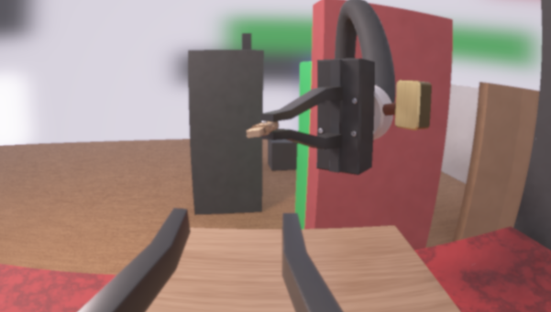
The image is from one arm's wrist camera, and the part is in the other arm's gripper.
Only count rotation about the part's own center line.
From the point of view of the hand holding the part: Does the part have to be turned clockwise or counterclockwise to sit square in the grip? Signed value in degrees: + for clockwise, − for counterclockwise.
-7

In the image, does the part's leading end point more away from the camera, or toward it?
Toward
